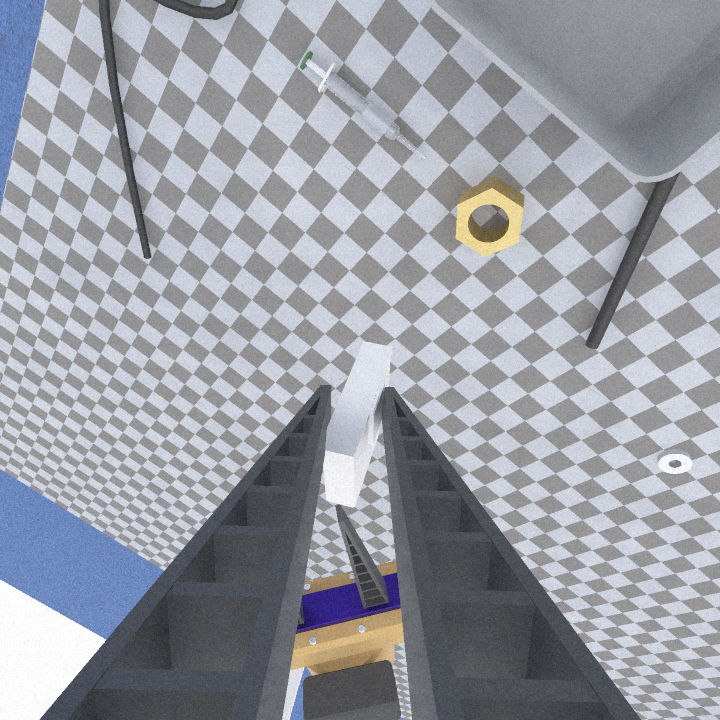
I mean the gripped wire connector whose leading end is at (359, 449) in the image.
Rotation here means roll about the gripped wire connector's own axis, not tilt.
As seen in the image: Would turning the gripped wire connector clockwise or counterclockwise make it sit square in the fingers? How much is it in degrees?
15° counterclockwise
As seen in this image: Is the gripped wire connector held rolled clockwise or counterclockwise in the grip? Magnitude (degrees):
15° clockwise
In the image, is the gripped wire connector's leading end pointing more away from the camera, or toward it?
Away
